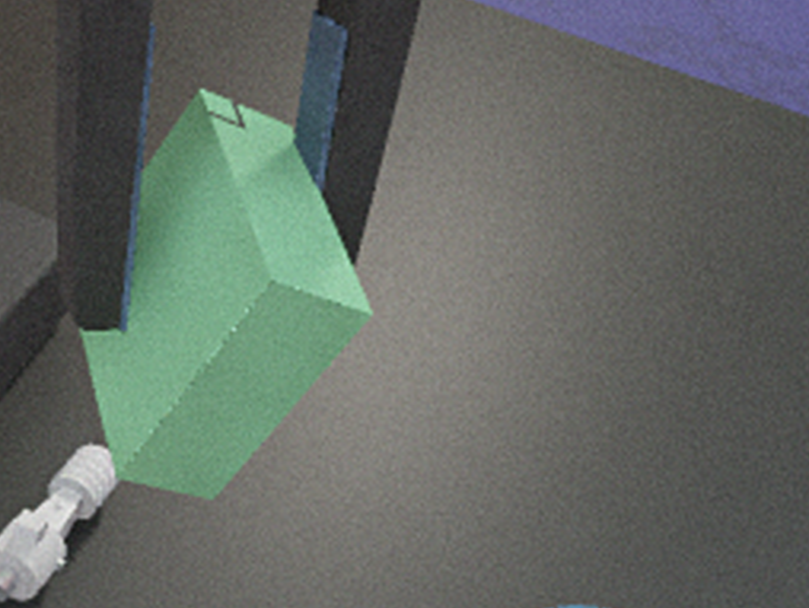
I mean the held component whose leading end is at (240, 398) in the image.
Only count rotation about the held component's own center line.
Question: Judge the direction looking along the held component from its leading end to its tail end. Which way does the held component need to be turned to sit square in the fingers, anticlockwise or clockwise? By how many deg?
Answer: Anticlockwise, 21 deg
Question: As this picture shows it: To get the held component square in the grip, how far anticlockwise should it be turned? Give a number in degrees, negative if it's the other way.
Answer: +21
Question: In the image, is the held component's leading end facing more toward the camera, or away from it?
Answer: Toward
